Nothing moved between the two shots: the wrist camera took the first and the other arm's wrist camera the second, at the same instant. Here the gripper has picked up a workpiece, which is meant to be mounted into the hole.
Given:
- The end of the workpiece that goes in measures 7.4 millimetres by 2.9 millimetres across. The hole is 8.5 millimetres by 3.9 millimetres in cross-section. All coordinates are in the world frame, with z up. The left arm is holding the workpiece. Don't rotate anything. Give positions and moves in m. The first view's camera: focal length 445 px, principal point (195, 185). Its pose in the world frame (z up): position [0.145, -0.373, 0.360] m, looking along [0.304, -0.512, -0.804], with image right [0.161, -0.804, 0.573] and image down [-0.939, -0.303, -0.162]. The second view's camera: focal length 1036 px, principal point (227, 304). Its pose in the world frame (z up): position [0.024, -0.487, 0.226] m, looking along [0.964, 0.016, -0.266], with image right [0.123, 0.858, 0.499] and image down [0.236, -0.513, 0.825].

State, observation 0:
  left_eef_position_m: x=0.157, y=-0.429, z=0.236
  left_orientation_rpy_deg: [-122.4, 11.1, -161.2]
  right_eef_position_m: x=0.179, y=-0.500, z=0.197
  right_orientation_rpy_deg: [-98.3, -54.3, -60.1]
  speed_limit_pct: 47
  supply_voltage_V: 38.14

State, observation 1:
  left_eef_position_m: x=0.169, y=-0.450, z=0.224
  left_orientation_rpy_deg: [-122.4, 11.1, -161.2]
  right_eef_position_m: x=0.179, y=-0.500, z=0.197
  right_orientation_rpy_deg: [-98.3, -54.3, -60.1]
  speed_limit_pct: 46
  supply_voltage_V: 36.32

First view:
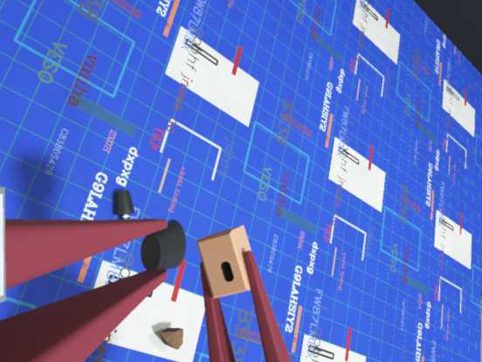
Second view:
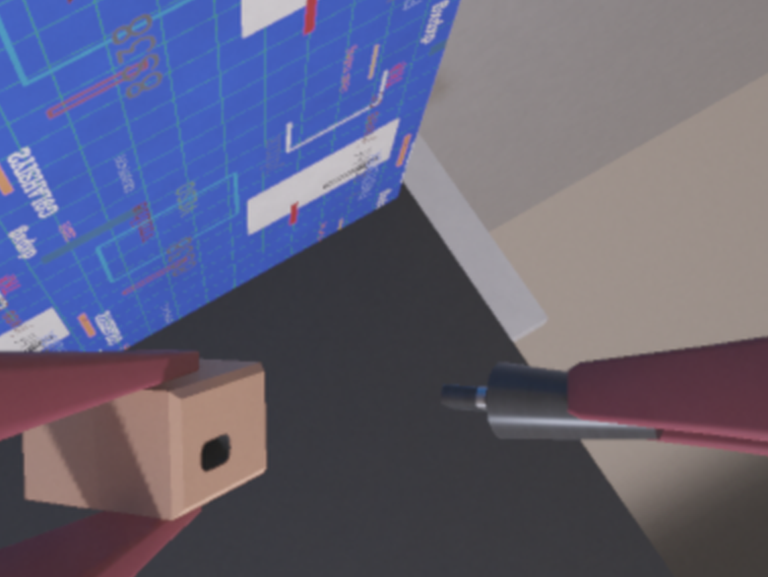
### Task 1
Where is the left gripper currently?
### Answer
x=0.169, y=-0.450, z=0.224
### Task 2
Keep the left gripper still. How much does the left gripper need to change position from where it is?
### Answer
x=0.000, y=0.000, z=0.000
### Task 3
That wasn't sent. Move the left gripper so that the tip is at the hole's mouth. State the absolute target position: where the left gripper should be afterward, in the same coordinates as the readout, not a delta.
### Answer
x=0.164, y=-0.483, z=0.214
